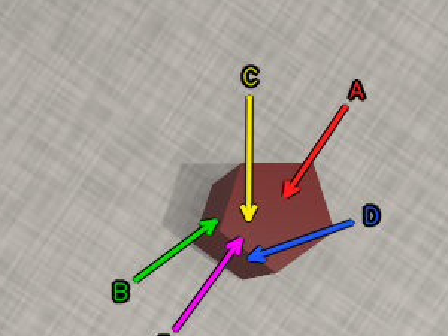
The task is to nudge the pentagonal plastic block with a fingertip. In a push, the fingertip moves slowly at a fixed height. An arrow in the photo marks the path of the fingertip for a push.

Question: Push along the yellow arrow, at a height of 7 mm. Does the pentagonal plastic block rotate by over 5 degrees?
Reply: No
